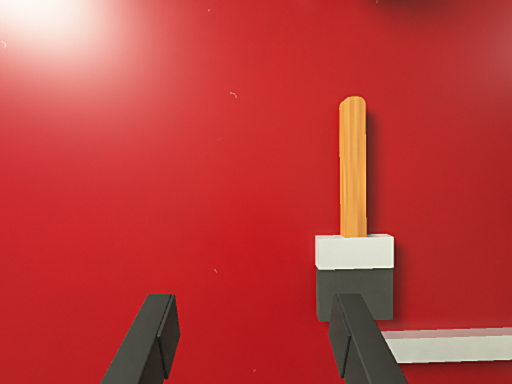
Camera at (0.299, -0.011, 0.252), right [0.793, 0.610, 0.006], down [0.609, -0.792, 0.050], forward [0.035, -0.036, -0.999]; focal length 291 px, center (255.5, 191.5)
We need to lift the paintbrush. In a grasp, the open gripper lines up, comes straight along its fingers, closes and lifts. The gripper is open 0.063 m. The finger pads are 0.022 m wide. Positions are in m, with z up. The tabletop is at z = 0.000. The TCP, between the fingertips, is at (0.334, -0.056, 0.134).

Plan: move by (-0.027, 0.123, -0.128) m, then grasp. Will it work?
No.
